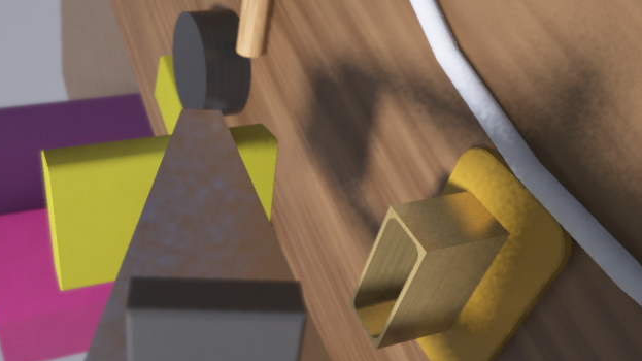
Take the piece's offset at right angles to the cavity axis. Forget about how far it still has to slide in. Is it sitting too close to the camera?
No
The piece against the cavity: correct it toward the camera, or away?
toward the camera
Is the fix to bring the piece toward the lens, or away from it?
Toward the lens, 13.3 mm.
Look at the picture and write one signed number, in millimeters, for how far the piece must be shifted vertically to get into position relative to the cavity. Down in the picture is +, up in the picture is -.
+32.7 mm
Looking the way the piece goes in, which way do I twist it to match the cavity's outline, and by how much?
Clockwise, 12°
